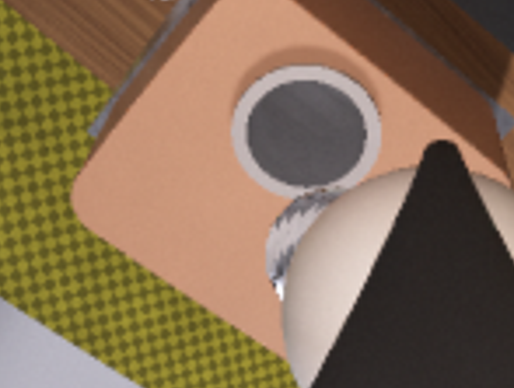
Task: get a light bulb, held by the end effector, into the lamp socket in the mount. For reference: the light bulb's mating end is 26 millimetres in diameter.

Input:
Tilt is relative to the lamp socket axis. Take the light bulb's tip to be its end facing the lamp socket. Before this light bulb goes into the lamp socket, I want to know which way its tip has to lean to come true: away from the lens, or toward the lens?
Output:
Toward the lens

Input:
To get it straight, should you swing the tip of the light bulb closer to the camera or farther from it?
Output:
closer

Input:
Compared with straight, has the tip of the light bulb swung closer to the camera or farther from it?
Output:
farther

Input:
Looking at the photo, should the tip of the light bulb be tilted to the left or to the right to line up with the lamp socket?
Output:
To the right.

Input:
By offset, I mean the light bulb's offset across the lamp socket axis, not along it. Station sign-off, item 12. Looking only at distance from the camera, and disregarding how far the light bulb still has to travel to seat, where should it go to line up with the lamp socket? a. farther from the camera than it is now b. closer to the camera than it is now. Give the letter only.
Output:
b

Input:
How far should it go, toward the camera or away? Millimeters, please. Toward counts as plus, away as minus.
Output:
+2.6 mm

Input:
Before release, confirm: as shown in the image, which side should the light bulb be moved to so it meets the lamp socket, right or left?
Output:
Left

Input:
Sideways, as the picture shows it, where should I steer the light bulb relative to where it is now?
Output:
Further left

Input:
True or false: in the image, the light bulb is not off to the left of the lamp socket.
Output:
True
